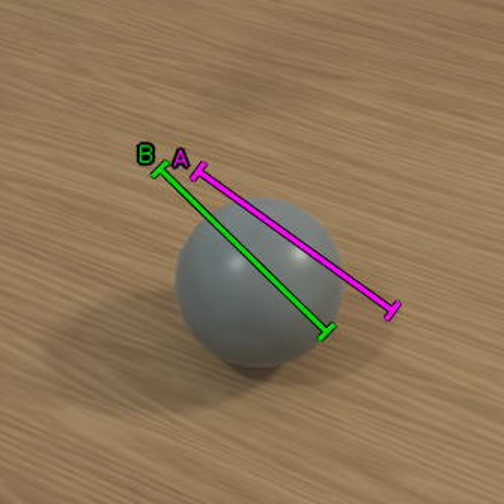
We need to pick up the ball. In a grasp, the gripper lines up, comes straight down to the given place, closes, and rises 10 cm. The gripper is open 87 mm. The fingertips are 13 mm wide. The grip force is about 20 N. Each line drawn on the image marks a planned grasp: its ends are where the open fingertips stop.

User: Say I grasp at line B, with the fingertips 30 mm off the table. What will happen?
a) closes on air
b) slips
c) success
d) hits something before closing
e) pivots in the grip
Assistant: c
